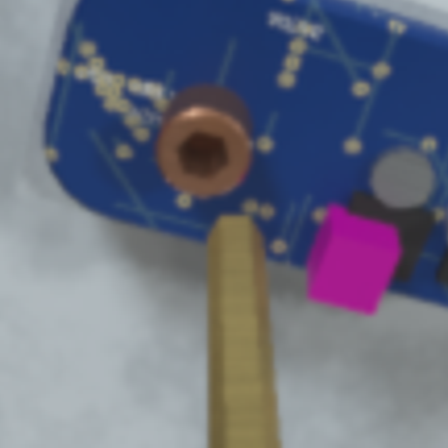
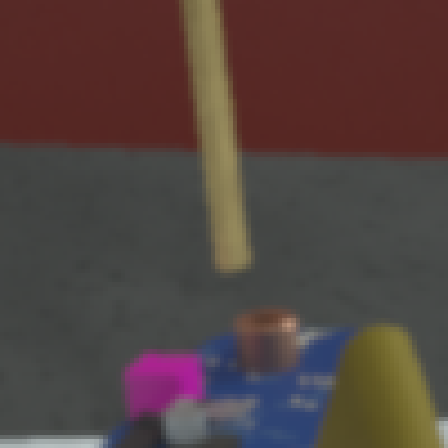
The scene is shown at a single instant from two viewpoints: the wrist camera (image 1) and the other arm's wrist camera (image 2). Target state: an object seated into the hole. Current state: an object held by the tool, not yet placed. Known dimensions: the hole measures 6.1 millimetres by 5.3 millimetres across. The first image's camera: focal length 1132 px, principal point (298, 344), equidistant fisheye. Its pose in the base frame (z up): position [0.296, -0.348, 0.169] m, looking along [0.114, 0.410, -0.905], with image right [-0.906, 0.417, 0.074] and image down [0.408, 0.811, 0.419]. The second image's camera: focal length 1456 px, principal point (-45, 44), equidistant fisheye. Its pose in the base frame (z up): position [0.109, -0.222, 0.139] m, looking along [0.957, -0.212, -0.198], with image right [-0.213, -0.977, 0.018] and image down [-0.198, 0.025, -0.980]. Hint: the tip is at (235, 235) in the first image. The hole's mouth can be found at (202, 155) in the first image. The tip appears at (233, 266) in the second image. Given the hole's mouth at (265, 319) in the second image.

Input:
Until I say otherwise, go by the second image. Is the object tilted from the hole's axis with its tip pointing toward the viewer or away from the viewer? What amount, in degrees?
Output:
3° away
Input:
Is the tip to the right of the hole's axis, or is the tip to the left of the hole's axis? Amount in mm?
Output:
4 mm left
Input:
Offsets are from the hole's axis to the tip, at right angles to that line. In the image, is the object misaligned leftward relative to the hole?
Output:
Yes
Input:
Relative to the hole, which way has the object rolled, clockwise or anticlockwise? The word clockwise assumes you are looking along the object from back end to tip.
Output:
Anticlockwise
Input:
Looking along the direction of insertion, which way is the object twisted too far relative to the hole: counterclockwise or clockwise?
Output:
counterclockwise
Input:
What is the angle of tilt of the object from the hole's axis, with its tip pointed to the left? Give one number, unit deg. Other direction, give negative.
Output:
-1
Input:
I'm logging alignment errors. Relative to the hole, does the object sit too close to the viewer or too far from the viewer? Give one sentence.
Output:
It sits too close to the viewer.
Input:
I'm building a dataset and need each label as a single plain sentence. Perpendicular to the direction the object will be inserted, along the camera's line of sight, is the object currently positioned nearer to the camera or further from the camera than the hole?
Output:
It is positioned nearer to the camera.
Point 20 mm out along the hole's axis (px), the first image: (191, 246)
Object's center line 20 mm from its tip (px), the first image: (240, 350)
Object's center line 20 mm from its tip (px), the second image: (218, 146)
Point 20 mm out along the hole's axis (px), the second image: (254, 201)
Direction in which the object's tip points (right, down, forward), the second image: [0.16, 0.98, 0.15]
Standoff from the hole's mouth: 11 mm
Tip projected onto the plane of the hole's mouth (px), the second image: (239, 328)
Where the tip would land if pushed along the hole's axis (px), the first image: (237, 189)
